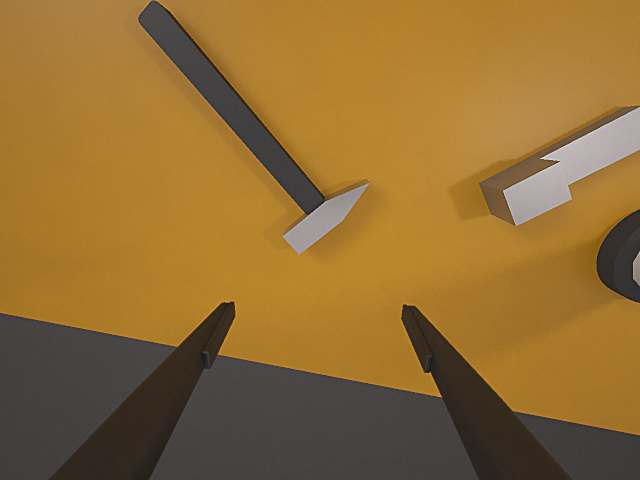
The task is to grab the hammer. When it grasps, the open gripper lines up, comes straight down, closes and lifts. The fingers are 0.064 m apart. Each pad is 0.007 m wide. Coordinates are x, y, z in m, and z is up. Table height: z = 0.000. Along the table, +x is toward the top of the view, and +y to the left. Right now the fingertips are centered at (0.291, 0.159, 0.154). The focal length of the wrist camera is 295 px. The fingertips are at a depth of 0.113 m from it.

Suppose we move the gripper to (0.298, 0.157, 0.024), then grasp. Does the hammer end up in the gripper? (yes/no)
no

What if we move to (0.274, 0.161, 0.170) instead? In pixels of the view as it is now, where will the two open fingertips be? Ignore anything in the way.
(221, 373) and (402, 376)

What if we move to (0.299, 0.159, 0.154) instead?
(233, 289) and (403, 292)
